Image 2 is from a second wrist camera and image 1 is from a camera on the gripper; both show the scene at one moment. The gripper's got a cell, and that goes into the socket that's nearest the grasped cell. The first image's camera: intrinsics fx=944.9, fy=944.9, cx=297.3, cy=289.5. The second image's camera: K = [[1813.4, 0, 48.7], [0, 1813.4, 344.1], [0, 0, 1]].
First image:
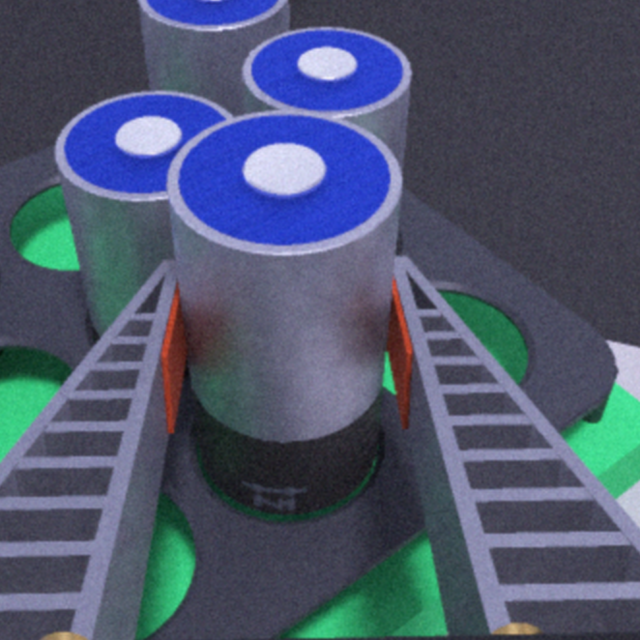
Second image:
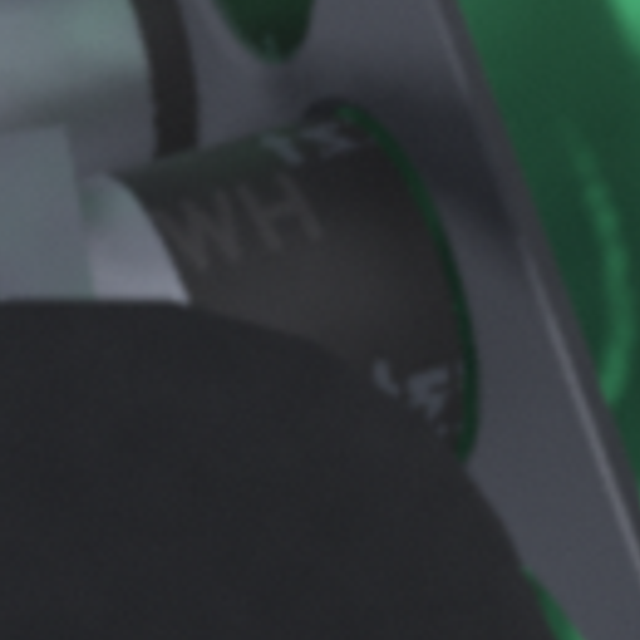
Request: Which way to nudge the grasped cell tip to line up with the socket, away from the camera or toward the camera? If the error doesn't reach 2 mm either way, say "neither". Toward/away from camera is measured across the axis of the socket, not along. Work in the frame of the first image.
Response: neither
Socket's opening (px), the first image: (287, 439)
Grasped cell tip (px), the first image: (288, 438)
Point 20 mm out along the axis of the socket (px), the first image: (285, 368)
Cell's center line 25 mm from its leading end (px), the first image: (287, 347)
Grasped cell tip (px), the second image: (371, 296)
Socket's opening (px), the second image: (373, 298)
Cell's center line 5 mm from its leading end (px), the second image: (320, 311)
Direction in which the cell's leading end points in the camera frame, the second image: [0.94, -0.27, 0.21]
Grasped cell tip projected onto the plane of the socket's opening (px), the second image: (373, 295)
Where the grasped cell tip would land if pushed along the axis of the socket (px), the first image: (288, 439)
